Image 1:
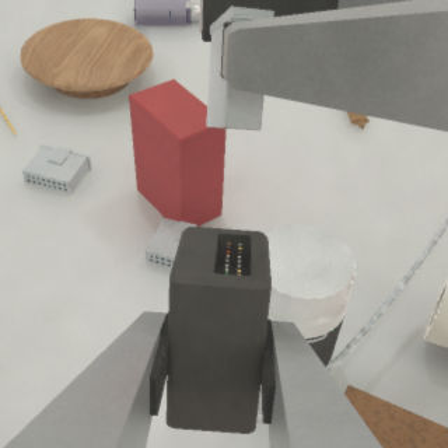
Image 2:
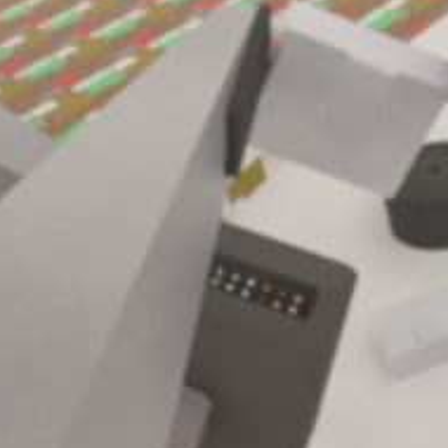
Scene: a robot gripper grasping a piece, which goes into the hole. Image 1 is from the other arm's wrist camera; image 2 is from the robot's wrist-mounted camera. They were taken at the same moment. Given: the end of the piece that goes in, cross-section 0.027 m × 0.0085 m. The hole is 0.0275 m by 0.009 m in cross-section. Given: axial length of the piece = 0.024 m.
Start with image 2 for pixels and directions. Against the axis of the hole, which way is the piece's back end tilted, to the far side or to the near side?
near side
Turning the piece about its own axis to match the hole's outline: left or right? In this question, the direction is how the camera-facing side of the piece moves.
left
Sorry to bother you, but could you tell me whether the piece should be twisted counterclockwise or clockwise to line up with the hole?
Clockwise
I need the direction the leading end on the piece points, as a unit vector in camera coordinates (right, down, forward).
[-0.38, 0.78, 0.50]
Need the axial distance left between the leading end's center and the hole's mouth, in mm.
28.5 mm
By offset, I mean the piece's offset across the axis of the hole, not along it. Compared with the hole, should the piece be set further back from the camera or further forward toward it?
Further forward
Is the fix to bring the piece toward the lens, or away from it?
Toward the lens, 1.4 mm.
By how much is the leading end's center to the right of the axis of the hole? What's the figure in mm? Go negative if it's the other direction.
+8.2
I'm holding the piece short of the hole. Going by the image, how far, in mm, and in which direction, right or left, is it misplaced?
8.2 mm, right
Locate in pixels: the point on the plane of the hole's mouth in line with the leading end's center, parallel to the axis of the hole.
(287, 283)
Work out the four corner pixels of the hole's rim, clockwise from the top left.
(180, 238), (321, 288), (306, 321), (160, 268)
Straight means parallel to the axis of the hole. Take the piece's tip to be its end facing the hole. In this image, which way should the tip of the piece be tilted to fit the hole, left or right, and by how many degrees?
Right, 10.3 degrees
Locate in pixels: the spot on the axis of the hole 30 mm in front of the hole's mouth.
(270, 143)
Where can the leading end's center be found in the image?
(318, 156)
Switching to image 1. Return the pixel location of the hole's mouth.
(234, 253)
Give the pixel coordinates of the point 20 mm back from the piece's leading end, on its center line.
(238, 36)
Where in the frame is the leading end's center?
(231, 128)
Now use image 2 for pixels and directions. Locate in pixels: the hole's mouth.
(241, 278)
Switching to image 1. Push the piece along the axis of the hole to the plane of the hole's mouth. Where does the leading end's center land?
(224, 241)
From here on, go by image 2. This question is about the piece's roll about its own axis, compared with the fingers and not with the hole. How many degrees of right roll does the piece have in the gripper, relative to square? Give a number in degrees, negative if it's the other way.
-0.7
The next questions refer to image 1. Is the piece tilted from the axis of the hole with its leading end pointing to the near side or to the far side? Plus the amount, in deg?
near side, 10.5°
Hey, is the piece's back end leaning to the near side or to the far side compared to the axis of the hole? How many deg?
far side, 10.5°
